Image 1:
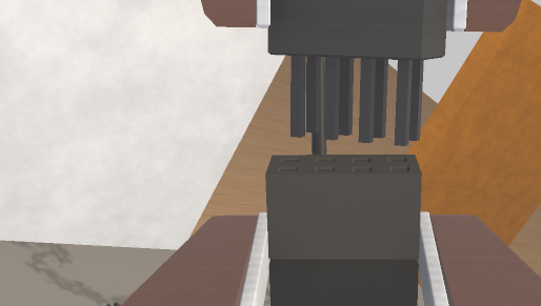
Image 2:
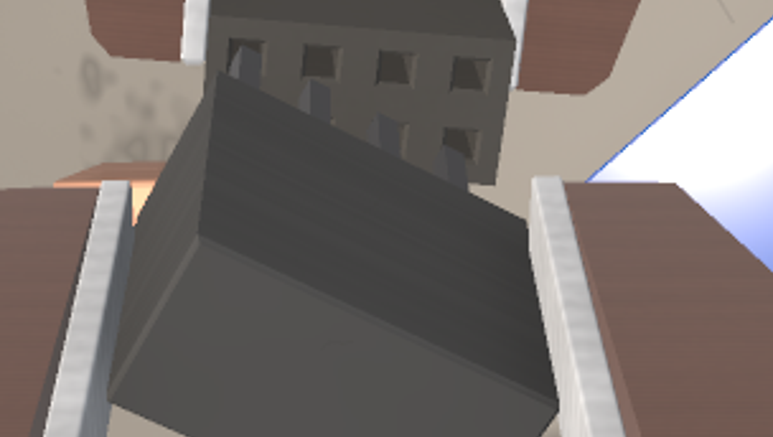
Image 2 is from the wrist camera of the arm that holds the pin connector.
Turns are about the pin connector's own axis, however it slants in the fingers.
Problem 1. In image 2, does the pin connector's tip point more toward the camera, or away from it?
Away

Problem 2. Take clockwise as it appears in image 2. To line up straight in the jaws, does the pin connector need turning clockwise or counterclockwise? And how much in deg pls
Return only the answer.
Counterclockwise, 29°

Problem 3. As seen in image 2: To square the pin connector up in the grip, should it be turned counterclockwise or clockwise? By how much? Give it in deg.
Counterclockwise, 29°

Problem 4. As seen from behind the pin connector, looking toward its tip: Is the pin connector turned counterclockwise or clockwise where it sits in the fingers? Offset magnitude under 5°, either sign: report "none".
Clockwise
